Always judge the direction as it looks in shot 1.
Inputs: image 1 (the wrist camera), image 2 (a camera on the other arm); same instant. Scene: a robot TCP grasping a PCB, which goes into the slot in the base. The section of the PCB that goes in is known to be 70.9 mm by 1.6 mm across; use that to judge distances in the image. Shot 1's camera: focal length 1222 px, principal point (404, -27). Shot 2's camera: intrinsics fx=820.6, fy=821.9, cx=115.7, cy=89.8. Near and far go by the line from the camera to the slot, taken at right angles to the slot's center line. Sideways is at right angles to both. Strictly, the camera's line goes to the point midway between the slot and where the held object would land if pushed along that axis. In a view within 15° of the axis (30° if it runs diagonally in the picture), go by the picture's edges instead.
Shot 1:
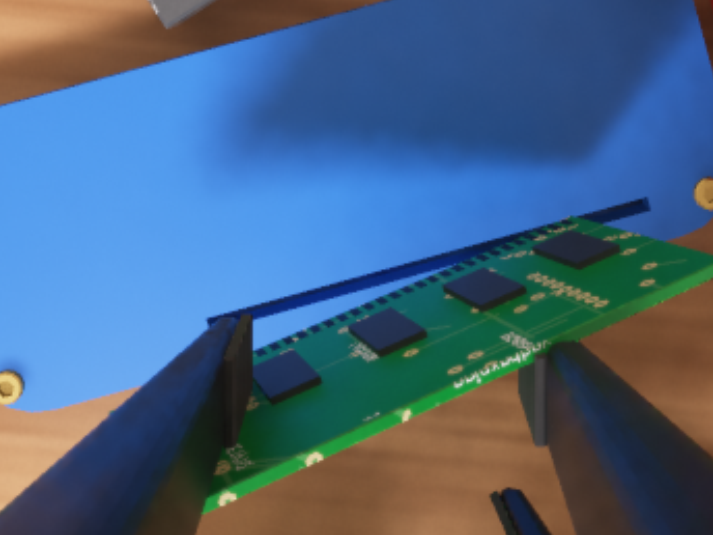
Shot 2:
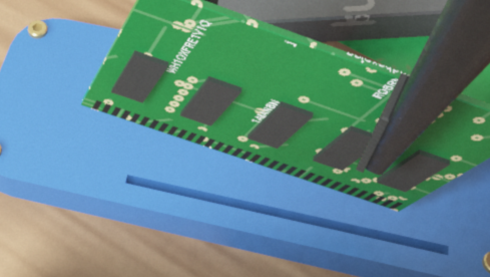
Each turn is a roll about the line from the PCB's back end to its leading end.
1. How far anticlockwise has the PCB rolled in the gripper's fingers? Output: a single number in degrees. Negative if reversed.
19
